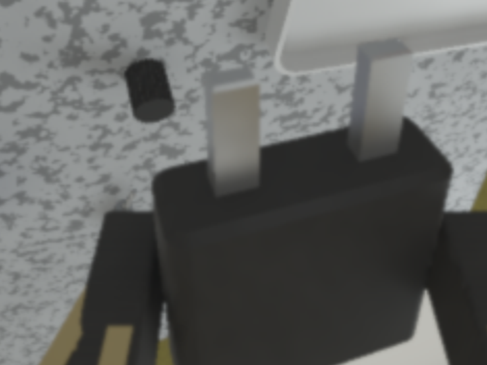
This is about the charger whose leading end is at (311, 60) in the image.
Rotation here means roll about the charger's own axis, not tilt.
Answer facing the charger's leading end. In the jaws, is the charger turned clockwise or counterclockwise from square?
counterclockwise

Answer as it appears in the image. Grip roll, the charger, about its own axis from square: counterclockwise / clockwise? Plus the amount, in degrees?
counterclockwise, 18.2°

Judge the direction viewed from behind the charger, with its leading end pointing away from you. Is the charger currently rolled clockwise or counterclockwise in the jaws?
clockwise
